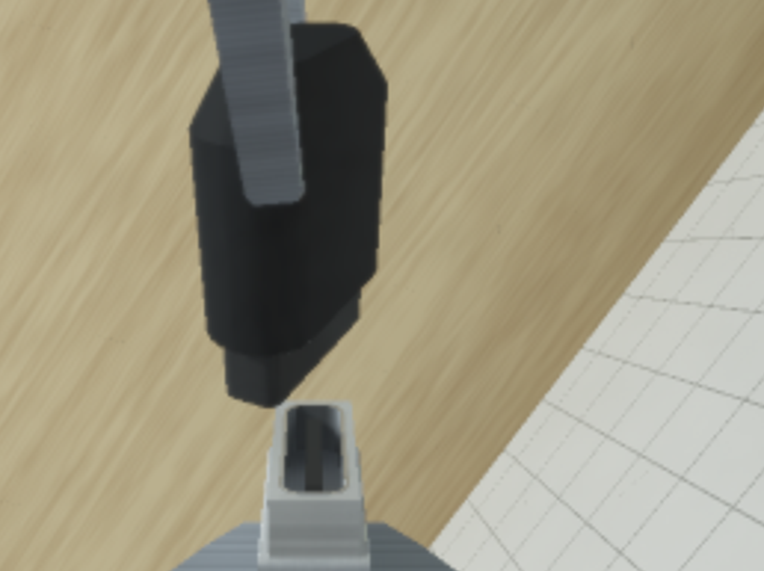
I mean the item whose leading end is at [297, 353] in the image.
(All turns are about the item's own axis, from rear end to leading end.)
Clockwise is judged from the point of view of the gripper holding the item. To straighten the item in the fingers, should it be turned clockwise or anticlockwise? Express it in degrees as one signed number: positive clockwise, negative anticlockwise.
-24
